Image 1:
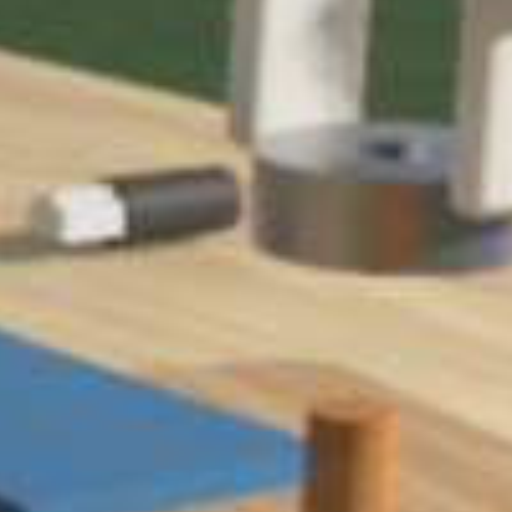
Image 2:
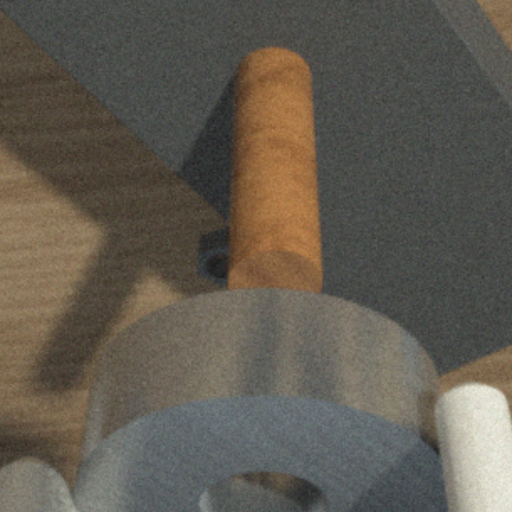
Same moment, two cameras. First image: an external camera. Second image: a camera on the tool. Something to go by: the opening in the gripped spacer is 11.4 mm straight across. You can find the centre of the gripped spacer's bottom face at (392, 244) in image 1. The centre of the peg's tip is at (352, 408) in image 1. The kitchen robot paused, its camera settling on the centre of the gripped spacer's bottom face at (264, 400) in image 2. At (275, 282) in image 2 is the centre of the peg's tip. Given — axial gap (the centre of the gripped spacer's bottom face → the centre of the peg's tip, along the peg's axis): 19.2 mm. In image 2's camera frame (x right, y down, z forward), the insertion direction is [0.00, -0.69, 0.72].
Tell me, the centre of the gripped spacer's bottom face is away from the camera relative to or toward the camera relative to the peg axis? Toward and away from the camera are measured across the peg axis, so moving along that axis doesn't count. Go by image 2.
Toward
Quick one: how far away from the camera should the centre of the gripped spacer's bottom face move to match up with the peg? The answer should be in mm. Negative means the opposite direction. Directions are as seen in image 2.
4.3
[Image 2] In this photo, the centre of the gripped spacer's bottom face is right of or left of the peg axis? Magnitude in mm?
1.2 mm left
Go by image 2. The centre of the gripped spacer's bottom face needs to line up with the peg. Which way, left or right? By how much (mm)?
1.2 mm right
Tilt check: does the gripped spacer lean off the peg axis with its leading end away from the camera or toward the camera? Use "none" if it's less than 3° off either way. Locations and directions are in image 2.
none
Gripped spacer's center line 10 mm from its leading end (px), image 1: (396, 161)
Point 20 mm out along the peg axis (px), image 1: (364, 241)
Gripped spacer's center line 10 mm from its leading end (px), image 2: (264, 493)
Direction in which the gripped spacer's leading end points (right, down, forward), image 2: [0.01, -0.71, 0.70]
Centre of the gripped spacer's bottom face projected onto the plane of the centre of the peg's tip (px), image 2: (264, 256)
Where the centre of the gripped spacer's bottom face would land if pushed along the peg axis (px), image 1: (380, 403)
